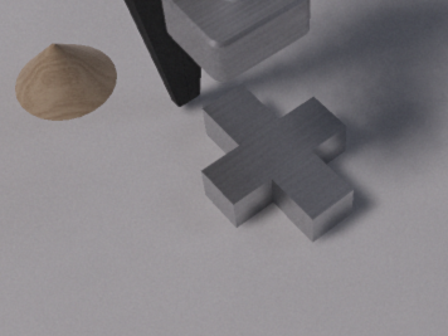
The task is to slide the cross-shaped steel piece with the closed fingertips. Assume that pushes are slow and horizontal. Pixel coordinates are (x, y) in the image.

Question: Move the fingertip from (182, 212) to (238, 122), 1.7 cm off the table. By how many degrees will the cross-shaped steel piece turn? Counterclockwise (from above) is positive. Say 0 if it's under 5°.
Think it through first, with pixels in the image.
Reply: In the image, it goes mostly up.
The center of mass is at (276, 160). Projected to the push's height, it's at (275, 153).
The push's line passes left of the center of mass.
Pushing up, left of the center of mass, turns it clockwise.
Answer: -40
